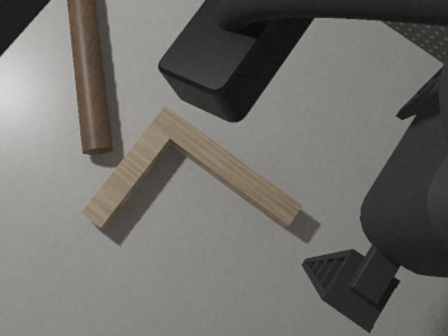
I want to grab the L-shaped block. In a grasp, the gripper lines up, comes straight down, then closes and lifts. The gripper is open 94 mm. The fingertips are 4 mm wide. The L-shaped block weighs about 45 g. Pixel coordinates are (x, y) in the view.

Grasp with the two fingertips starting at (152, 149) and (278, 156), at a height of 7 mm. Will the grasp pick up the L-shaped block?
No
